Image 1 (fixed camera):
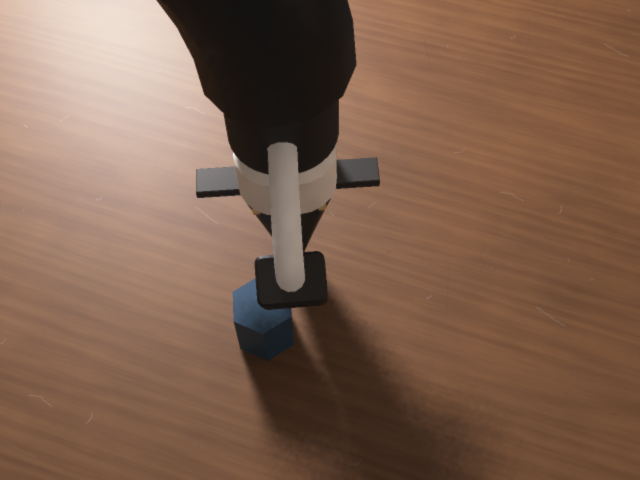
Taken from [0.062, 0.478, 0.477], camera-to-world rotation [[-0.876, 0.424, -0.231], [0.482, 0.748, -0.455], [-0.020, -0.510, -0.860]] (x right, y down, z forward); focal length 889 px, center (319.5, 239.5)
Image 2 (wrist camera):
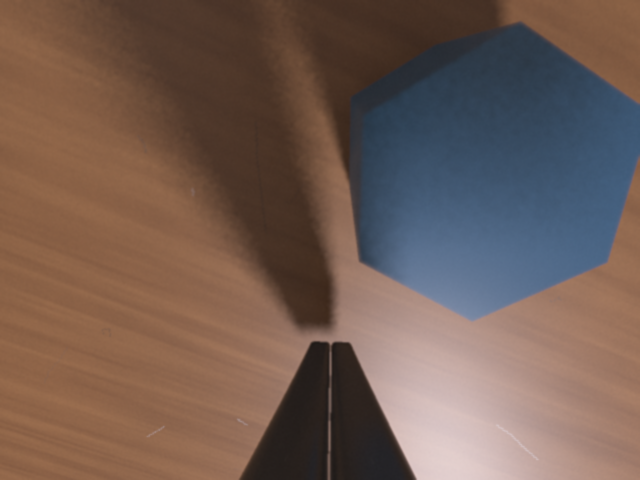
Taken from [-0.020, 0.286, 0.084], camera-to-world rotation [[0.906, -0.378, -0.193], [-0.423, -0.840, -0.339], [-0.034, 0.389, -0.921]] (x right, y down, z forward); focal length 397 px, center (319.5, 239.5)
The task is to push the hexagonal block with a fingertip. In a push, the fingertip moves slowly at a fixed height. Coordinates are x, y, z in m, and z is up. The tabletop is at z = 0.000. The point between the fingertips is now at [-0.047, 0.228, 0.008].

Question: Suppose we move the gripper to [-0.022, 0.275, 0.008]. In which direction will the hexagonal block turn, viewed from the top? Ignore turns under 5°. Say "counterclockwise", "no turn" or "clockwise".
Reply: clockwise

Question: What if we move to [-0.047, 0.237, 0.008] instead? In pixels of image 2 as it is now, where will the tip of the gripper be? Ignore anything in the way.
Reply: [314, 335]

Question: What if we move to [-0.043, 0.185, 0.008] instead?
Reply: [408, 474]

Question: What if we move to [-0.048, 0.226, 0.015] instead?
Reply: [328, 392]
